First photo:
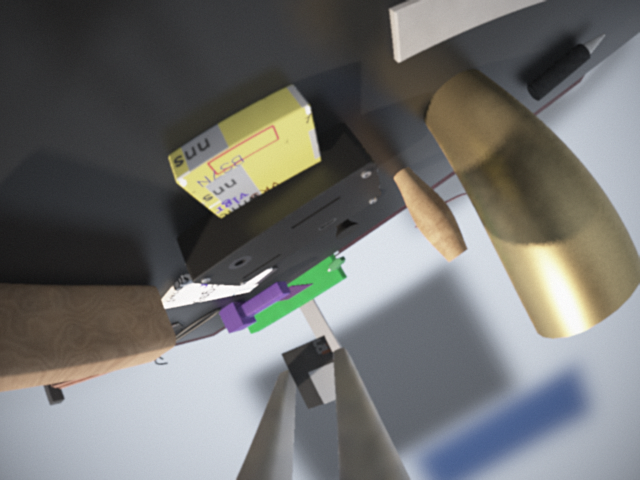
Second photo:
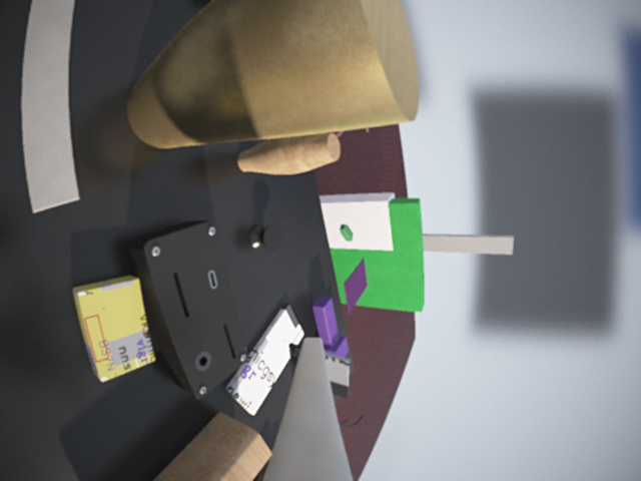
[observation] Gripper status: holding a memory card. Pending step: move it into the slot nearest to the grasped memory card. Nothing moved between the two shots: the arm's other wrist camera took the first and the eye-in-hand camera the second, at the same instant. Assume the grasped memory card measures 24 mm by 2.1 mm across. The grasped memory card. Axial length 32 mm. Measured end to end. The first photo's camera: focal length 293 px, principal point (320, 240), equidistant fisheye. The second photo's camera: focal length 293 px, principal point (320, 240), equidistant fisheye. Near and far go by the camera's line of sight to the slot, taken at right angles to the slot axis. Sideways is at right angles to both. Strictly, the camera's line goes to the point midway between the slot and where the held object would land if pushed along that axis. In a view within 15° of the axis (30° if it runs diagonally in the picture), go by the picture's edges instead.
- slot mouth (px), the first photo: (261, 266)
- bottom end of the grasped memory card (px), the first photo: (302, 344)
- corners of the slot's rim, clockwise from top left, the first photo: (242, 278), (279, 254), (281, 254), (244, 278)
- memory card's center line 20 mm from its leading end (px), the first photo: (319, 380)
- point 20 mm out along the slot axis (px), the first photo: (278, 300)
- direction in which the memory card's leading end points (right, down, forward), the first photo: [-0.43, -0.87, 0.26]
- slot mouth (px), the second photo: (229, 341)
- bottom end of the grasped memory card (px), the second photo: (291, 361)
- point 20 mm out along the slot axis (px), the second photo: (254, 350)
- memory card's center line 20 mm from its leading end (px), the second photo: (326, 373)
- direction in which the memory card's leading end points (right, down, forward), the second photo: [-0.88, -0.10, 0.47]
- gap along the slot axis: 44.9 mm
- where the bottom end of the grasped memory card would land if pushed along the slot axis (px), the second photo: (229, 342)
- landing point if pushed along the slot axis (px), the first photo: (260, 266)
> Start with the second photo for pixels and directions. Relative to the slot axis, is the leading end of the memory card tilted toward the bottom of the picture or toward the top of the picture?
up
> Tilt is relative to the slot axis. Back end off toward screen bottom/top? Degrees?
Toward screen bottom, 3°
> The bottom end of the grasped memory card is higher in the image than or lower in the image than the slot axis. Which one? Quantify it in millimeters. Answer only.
0.1 mm lower
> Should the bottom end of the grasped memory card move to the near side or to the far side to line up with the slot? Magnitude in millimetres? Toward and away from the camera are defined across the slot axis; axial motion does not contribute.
0.2 mm to the near side
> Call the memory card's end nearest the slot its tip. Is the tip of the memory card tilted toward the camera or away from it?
toward
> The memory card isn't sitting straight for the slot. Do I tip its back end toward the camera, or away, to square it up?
Toward
